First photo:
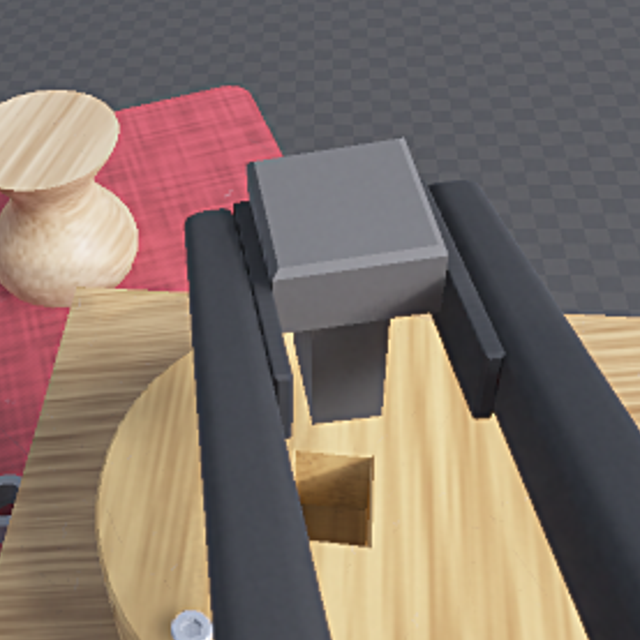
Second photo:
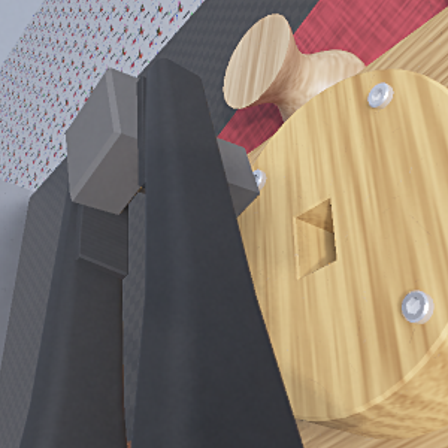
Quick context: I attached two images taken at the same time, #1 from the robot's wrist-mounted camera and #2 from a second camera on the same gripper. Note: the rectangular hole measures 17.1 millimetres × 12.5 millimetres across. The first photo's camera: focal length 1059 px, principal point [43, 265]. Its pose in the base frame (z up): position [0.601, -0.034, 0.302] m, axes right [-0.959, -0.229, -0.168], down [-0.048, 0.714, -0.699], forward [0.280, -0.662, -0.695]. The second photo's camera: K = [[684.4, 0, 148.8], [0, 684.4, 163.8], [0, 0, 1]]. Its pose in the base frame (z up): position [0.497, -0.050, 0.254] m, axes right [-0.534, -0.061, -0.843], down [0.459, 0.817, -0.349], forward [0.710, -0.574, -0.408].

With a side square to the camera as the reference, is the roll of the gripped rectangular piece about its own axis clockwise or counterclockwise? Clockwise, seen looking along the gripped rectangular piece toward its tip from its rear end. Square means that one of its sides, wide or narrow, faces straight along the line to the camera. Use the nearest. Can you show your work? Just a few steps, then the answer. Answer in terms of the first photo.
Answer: Across its tip, its midline runs from [309, 386] to [363, 379]
Square to the camera, that would run from [309, 381] to [364, 384]
So it's rolled about 13° counterclockwise
Answer: Counterclockwise
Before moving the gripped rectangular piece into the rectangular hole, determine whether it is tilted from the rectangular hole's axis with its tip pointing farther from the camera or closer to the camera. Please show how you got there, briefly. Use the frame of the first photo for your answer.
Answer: If it were straight, the gripped rectangular piece would be seen about 38° from end-on
It's seen about 34° from end-on
Its rear end leans 38 - 34 = 4° closer to the camera, so its tip points farther from the camera
Answer: Farther
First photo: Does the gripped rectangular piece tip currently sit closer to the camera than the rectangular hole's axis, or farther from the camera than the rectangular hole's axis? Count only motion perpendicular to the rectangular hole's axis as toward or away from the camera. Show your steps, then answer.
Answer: The first photo: tip at [336, 383], rectangular hole at [330, 495]
The second photo: tip at [242, 185], rectangular hole at [313, 237]
Let g be the gap along the axis, d the offset away from the first photo's camera, and s the offset to the right in the first photo
s ≈ 0.2 mm
In the first photo it looks 17.2 mm out along the axis: 0.54 g + 0.84 d = 17.2
In the second photo it looks 19.6 mm out along the axis: 0.78 g + 0.4 d - 0.48 s = 19.6
Solving: g = 22.0 mm, d = 6.3 mm
Answer: Farther
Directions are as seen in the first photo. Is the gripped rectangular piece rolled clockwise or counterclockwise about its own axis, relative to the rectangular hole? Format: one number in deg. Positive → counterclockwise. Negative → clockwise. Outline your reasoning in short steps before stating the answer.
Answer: Across its tip, its midline runs from [309, 386] to [363, 379]
Matched to the rectangular hole, that would run from [309, 381] to [364, 385]
So it's rolled about 14° counterclockwise
Answer: 14
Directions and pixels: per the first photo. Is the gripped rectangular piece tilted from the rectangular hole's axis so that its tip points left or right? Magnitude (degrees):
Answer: 0°
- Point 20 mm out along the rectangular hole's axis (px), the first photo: [333, 423]
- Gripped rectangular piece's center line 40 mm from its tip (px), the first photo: [340, 208]
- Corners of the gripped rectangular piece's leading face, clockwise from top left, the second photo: [246, 154], [259, 194], [238, 216], [226, 177]
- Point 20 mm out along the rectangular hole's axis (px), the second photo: [249, 210]
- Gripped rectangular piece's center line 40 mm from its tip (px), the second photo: [93, 134]
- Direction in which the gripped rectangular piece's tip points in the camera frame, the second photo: [0.85, 0.28, 0.45]
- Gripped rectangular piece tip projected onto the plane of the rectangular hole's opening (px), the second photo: [311, 214]
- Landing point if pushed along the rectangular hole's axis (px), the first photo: [333, 463]
